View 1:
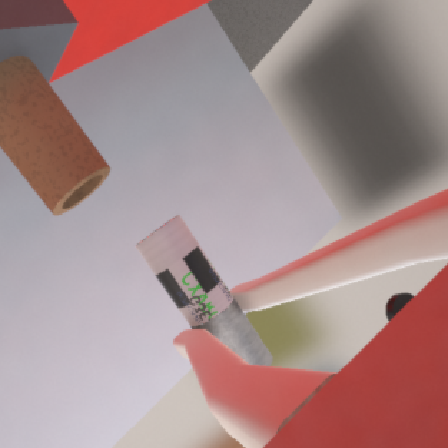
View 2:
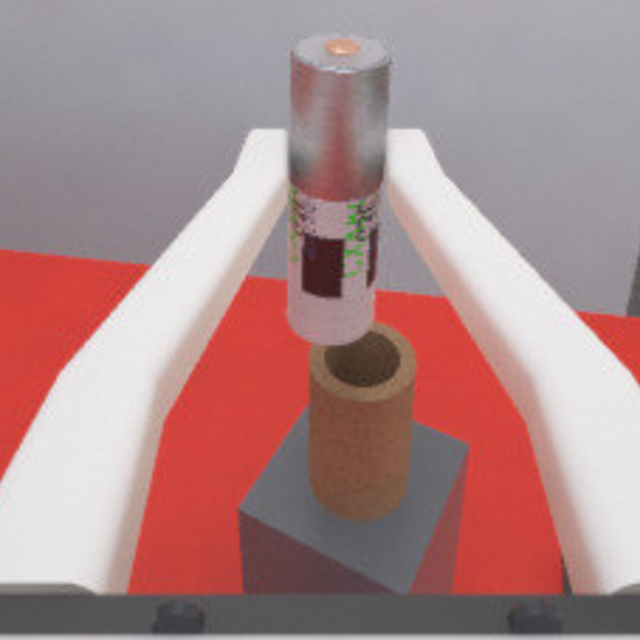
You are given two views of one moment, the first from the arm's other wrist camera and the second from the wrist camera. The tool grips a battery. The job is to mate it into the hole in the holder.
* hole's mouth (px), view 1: (82, 192)
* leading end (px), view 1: (156, 229)
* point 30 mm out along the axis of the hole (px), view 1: (127, 251)
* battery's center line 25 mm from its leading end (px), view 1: (192, 282)
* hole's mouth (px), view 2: (362, 357)
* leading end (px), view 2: (329, 315)
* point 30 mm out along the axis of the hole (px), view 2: (364, 272)
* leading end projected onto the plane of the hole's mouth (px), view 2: (329, 406)
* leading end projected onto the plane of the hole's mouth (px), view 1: (106, 162)
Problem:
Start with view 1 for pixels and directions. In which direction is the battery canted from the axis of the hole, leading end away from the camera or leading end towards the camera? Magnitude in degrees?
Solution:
1° towards
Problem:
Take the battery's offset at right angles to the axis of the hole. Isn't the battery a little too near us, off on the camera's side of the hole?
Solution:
Yes
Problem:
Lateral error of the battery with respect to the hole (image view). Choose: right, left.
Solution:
Right
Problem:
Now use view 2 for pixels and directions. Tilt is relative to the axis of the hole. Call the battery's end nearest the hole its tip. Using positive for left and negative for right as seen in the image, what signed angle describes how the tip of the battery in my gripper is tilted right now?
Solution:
2°
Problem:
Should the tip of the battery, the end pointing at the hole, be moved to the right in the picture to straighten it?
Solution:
Yes
